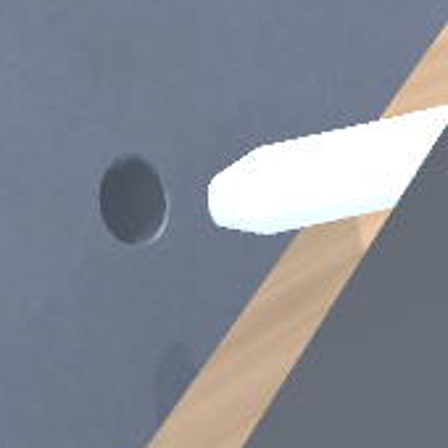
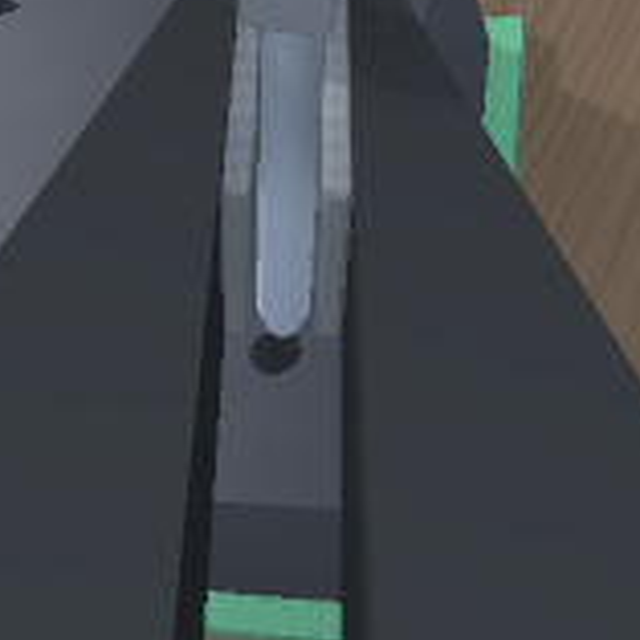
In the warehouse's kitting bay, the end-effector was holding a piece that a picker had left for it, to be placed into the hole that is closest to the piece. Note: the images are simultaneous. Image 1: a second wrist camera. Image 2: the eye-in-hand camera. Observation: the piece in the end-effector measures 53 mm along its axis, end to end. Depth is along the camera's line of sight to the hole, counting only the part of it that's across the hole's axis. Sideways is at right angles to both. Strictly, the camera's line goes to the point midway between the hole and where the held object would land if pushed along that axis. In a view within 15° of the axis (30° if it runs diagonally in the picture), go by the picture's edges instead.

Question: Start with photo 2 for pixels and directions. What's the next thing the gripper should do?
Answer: Swing the piece's tail end 20° to the left, pivoting on its leading end. Shift the piece 2.3 mm to the left and 1.3 mm away from the viewer. Then slide it straight in.
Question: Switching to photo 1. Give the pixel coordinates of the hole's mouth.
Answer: [135, 199]
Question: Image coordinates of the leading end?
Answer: [219, 200]
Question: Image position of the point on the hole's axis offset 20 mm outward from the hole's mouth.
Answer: [352, 102]
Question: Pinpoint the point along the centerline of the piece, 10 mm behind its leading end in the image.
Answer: [357, 169]
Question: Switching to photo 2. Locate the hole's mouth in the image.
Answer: [275, 351]
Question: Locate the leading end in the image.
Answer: [282, 324]
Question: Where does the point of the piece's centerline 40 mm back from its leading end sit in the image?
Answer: [292, 45]
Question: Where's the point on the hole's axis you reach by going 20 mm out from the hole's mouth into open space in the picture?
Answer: [216, 260]
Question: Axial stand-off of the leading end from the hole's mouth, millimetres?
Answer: 5.9 mm
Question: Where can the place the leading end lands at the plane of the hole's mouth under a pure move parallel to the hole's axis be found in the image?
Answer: [298, 349]
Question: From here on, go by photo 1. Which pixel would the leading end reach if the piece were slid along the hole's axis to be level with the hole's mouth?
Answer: [158, 227]
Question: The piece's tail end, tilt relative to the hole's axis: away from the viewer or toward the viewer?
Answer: away
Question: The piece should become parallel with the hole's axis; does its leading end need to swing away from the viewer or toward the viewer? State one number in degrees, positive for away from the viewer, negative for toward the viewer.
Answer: 17
